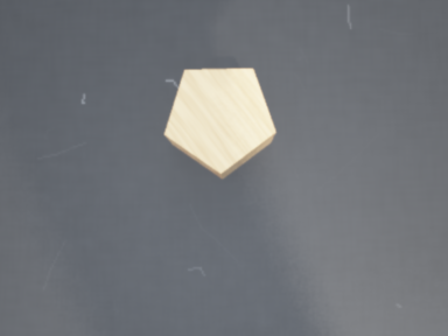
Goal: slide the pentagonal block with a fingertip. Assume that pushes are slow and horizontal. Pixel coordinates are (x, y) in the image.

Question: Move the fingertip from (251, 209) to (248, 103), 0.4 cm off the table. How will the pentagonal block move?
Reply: It slides, and turns counterclockwise by about 35° (seen from above).
